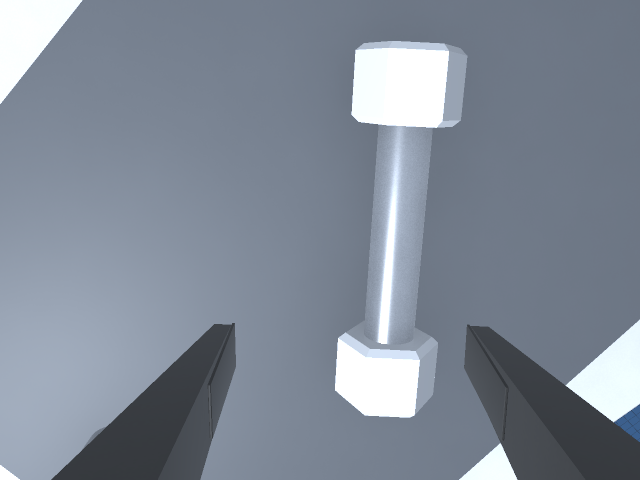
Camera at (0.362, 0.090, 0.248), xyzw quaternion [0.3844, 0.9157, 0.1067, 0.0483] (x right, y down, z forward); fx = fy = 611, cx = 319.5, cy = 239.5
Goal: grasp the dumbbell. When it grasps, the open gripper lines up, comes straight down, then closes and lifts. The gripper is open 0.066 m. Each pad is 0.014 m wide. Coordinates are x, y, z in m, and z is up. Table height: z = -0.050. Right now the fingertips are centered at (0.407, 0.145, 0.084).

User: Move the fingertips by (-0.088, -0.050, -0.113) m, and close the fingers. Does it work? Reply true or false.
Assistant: false

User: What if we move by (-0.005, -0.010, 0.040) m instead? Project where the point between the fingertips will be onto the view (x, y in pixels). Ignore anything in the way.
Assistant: (342, 375)

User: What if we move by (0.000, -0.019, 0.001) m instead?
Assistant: (304, 302)

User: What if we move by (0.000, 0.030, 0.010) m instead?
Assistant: (428, 430)

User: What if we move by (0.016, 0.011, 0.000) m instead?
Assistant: (336, 406)

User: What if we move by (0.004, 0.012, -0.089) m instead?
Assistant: (354, 288)

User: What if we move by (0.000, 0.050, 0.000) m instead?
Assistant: (467, 454)

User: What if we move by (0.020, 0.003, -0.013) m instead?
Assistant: (308, 378)
